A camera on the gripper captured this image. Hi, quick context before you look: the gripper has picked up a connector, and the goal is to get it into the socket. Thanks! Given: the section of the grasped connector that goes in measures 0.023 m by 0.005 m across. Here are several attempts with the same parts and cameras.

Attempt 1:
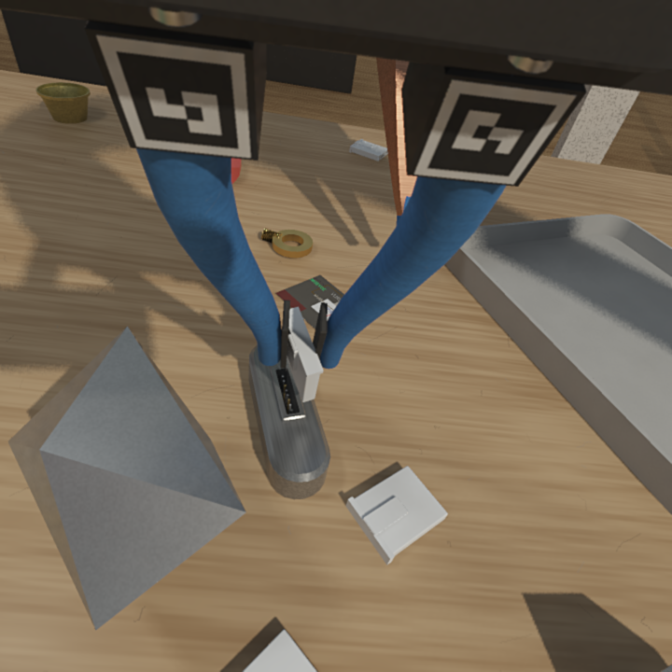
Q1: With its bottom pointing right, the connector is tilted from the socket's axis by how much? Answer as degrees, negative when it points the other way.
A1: 0.6
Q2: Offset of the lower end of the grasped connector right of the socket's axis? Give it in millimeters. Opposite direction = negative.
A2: 4
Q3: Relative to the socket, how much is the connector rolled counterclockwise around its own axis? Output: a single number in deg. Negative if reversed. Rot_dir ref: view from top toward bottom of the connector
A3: 7.1
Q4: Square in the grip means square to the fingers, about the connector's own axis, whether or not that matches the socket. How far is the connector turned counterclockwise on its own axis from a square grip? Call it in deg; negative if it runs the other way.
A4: 21.0
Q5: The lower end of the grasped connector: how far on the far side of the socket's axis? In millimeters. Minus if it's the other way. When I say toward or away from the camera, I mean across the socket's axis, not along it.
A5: -1
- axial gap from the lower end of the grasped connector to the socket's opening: 12 mm

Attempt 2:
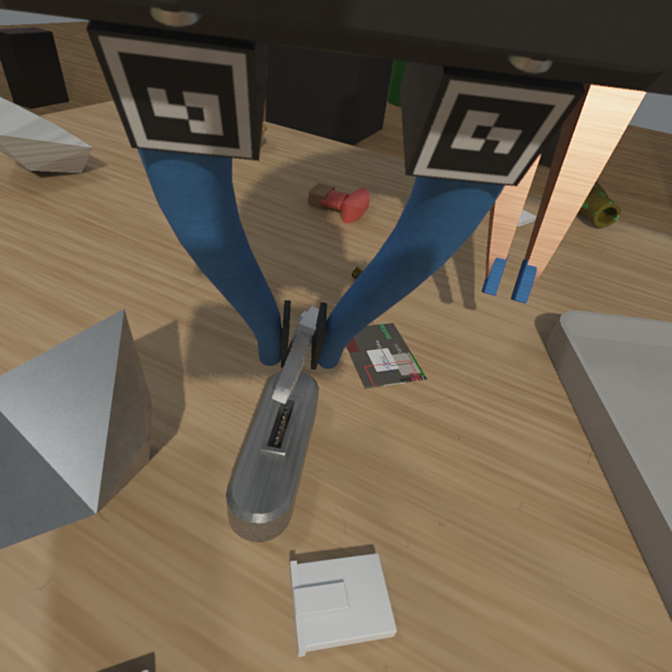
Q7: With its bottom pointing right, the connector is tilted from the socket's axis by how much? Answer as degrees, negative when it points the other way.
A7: -16.2
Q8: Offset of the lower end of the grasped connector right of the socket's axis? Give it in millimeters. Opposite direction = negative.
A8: 1
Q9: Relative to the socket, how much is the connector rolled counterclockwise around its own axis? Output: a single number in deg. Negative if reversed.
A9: -3.6
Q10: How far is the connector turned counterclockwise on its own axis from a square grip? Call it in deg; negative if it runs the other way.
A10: -12.2
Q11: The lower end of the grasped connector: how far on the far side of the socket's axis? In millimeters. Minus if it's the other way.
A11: 4
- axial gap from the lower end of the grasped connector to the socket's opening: 15 mm

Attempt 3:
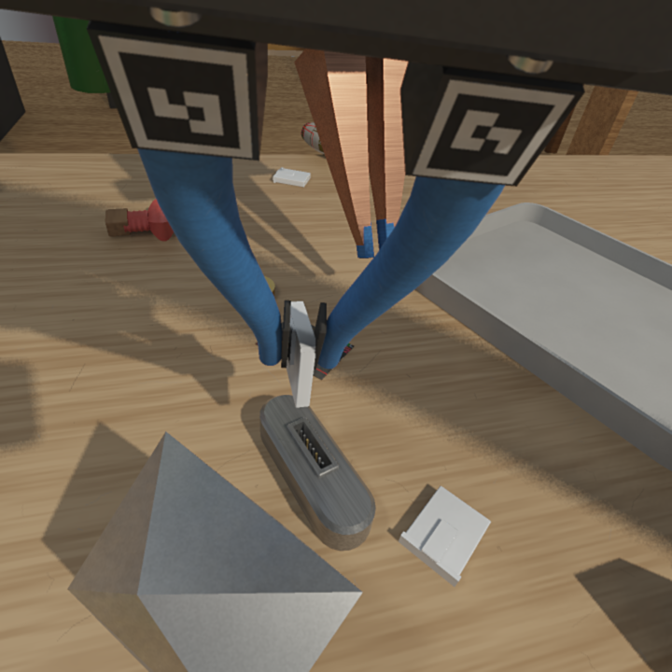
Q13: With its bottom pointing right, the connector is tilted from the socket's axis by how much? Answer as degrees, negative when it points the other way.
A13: -1.5
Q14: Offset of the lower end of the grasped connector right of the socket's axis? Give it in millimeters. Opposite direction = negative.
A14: -8
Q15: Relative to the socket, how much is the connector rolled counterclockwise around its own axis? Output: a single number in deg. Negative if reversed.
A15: -17.6
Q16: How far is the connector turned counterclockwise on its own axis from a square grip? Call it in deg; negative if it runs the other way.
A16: 11.5
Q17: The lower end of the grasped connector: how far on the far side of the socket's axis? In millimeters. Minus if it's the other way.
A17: 7
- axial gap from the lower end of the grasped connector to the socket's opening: 28 mm

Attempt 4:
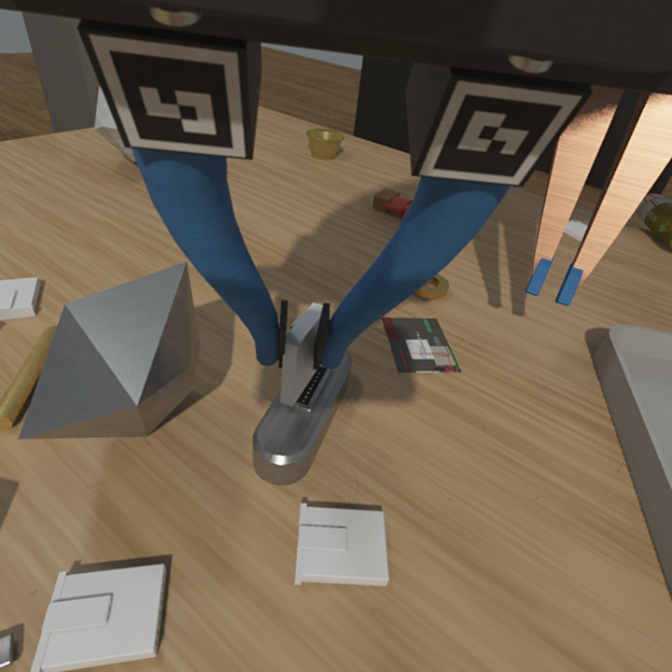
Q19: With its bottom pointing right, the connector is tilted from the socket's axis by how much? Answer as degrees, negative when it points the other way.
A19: -0.6
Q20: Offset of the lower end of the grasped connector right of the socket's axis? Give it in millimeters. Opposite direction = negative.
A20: -5
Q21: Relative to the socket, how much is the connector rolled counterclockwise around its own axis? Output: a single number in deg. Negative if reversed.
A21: -2.8
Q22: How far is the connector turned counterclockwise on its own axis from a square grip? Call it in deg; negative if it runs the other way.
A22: -24.7
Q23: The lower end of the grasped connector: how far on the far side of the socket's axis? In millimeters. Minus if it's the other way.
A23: -12
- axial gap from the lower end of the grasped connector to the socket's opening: 11 mm

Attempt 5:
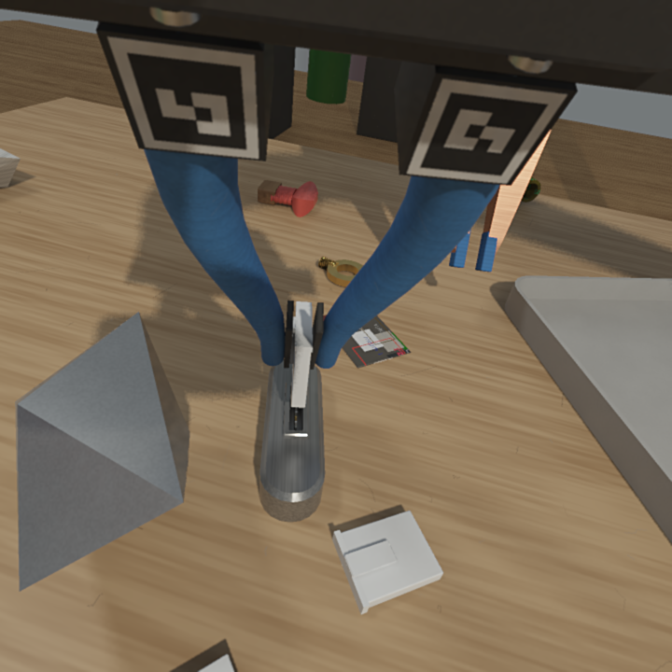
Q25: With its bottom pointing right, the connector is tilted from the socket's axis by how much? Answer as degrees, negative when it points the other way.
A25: 0.0
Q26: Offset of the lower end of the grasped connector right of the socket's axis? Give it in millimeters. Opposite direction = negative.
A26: 0
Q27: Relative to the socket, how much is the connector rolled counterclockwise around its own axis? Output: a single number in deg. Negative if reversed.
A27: 0.0
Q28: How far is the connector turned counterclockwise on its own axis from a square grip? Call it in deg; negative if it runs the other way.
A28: 0.0
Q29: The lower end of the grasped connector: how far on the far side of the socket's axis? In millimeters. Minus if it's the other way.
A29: 0
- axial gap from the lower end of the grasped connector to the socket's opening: 12 mm

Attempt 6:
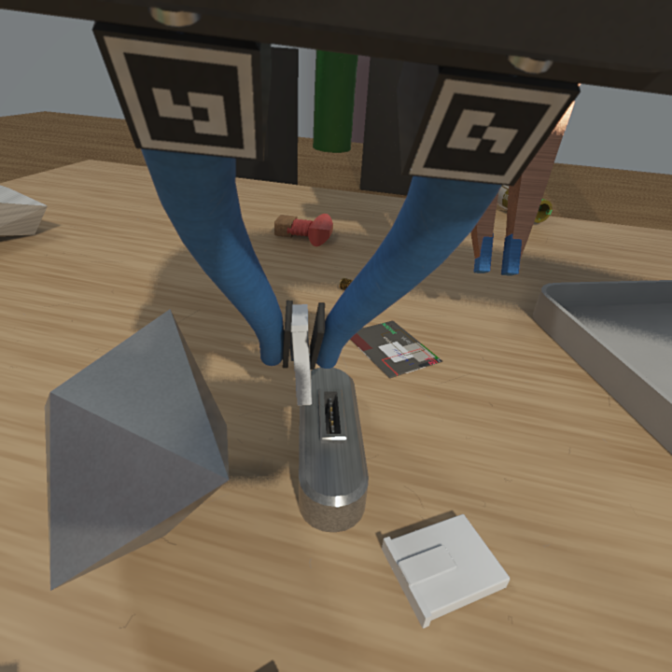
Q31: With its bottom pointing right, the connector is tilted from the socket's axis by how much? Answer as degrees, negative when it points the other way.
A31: 4.8
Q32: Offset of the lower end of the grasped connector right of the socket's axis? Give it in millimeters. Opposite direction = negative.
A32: -10
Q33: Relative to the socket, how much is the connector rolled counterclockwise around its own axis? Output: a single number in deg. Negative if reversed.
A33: 0.0
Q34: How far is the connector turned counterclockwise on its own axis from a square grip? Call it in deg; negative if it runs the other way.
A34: -1.4
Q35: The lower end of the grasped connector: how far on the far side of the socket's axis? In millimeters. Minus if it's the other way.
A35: 2
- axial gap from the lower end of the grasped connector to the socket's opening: 8 mm

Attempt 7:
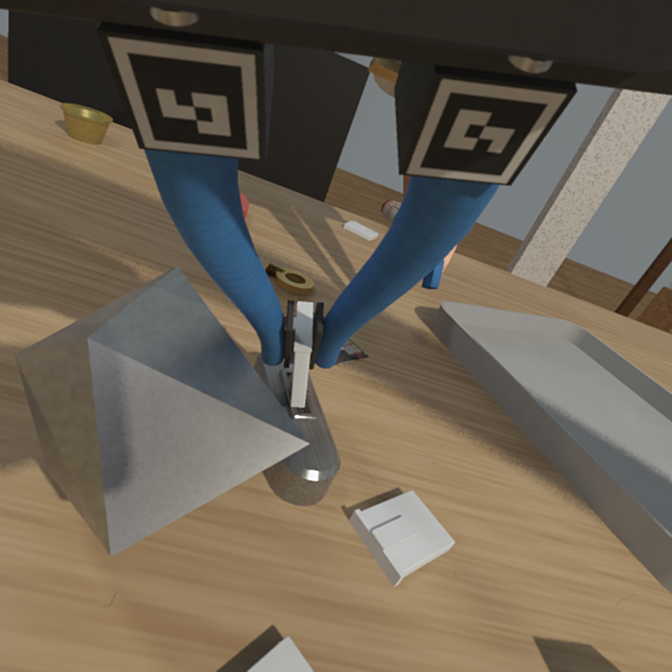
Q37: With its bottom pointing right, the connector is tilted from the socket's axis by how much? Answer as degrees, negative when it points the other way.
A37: 11.9
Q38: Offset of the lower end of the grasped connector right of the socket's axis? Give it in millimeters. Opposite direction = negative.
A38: -1
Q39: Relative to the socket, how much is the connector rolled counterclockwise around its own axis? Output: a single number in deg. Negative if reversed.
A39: -13.8
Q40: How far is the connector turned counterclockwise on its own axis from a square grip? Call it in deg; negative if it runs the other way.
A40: -1.6
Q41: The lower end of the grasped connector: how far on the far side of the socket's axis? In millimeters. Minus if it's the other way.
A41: -2
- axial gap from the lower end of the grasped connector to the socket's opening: 5 mm
